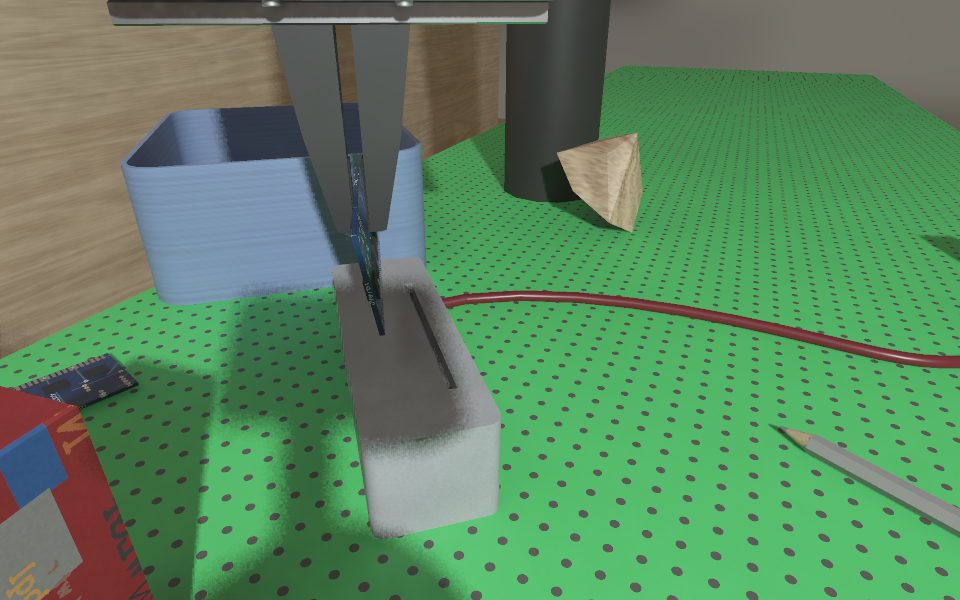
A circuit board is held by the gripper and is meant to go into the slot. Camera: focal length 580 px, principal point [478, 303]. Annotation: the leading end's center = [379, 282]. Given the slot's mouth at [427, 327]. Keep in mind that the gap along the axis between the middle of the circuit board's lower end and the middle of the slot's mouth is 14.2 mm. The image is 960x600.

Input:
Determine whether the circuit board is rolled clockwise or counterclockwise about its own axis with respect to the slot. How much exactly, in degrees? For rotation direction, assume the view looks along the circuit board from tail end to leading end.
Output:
7 degrees clockwise

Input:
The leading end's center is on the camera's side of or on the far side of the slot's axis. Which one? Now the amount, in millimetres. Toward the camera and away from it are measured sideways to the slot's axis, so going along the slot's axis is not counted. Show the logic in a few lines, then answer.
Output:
Leading end at [379, 282], slot at [427, 327]
Gap along the axis ≈ 14.2 mm
Pushed straight in, it lands at [382, 318]
Its miss has a component of 12.4 px away from the camera
Scale that way ≈ 1.38 px/mm
Offset = 12.4 / 1.38 = 9.0 mm
Answer: 9.0 mm to the far side

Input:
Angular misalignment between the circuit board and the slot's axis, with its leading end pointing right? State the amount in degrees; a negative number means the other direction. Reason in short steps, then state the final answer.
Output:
Leading end at [379, 282]
30 mm back along its center line: [357, 201]
If it were straight, that would be at [372, 198]
The difference has a component of 15.4 px left
At about 3.14 px/mm, that's 15.4 / 3.14 = 4.9 mm
Its tail end leans asin(4.9 / 30) = 9° that way, so its leading end points right
Answer: 9

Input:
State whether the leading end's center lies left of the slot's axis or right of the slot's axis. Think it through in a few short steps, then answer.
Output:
Leading end at [379, 282], slot at [427, 327]
Gap along the axis ≈ 14.2 mm
Pushed straight in, it lands at [382, 318]
Its miss has a component of 44.3 px left
Scale that way ≈ 2.85 px/mm
Offset = 44.3 / 2.85 = 15.5 mm
Answer: Left

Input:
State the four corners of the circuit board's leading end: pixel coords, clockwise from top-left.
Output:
[376, 245], [379, 244], [385, 332], [379, 333]

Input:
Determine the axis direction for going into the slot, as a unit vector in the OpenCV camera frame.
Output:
[0.00, 0.89, 0.46]

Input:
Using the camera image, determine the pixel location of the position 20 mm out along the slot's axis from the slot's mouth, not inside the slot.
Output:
[425, 275]

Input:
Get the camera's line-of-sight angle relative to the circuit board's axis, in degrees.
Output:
65

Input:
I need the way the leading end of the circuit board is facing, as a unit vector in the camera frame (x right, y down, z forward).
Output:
[0.16, 0.86, 0.49]

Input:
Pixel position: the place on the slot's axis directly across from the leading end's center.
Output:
[426, 291]
